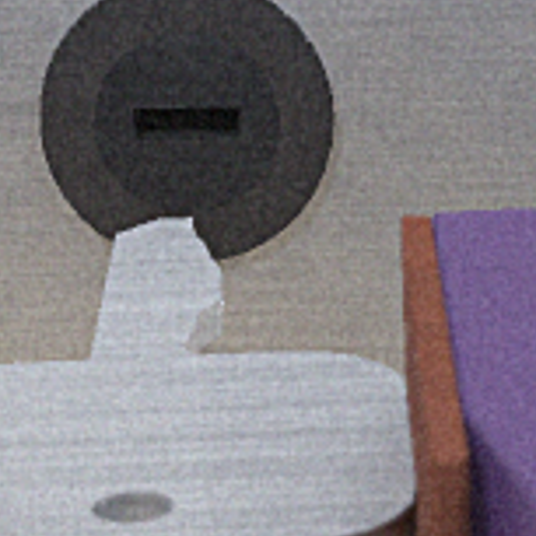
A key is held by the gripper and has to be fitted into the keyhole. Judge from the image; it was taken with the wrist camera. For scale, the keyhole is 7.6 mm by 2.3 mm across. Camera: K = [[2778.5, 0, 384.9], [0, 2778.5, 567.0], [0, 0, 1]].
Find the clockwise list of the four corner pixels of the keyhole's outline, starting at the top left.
(133, 108), (239, 106), (240, 138), (134, 140)

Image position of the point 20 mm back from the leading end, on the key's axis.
(163, 334)

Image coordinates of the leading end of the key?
(176, 234)

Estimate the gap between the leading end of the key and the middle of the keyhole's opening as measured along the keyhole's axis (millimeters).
22.2

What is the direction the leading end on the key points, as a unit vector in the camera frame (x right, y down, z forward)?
[-0.03, -0.40, 0.92]

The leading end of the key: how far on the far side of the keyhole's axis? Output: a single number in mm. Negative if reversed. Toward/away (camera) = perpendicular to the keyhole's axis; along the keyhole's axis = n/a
1.1

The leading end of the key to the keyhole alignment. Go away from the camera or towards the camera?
towards

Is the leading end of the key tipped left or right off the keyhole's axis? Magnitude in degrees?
0°

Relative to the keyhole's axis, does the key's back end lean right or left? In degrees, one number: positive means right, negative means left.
0

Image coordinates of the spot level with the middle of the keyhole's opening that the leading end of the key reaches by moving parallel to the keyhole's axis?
(187, 139)

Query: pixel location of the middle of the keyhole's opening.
(186, 123)

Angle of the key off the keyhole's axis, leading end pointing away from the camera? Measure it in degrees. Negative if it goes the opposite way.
1
